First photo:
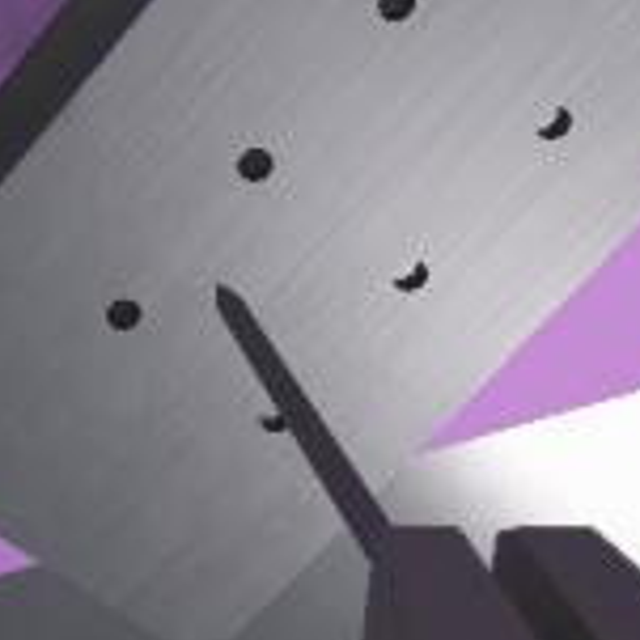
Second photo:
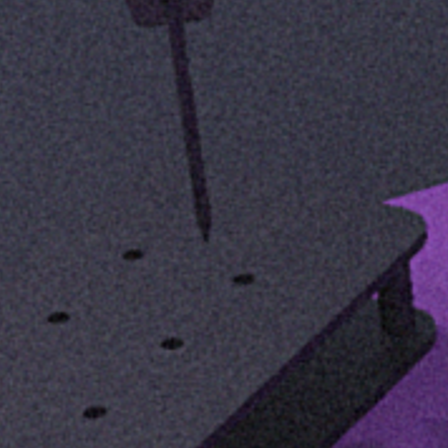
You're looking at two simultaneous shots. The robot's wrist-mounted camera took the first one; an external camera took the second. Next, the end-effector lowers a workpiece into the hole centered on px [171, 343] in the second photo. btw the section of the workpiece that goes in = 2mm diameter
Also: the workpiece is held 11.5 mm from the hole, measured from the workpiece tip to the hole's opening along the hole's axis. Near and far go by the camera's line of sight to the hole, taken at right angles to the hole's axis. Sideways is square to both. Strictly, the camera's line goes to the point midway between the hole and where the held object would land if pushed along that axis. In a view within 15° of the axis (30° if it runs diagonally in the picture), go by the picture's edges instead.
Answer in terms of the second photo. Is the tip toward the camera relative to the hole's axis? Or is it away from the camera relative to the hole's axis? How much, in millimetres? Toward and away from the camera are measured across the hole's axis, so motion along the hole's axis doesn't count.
away, 4.2 mm
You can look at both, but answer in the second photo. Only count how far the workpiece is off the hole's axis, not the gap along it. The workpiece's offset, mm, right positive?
6.5 mm
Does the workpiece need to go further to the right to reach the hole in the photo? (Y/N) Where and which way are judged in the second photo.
N
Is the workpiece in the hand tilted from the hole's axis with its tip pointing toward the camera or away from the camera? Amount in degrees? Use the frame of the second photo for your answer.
away, 5°
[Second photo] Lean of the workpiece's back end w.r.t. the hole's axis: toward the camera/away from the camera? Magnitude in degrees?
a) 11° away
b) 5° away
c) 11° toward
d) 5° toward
d
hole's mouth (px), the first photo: (255, 164)
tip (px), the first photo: (217, 284)
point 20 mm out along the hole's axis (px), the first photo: (354, 296)
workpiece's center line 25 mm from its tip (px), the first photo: (359, 509)
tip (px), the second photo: (207, 243)
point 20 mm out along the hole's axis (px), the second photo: (149, 206)
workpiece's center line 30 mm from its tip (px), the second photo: (176, 34)
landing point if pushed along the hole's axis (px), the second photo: (218, 320)
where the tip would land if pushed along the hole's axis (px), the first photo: (177, 211)
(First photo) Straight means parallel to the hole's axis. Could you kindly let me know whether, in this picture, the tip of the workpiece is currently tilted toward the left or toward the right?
The tip is tilted toward the left.
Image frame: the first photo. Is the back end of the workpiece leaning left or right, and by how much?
Right, 3°
